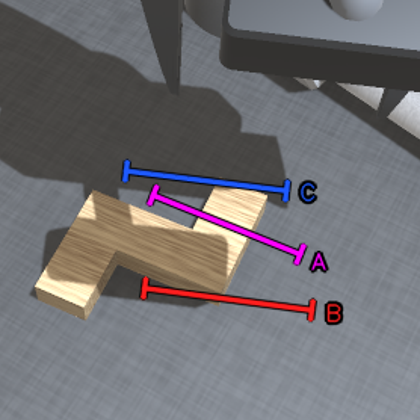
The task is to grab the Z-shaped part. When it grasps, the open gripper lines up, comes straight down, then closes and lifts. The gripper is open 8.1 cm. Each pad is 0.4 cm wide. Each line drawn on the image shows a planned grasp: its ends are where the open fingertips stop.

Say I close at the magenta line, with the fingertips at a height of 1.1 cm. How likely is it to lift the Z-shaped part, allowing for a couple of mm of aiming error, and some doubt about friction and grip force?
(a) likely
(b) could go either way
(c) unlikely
a
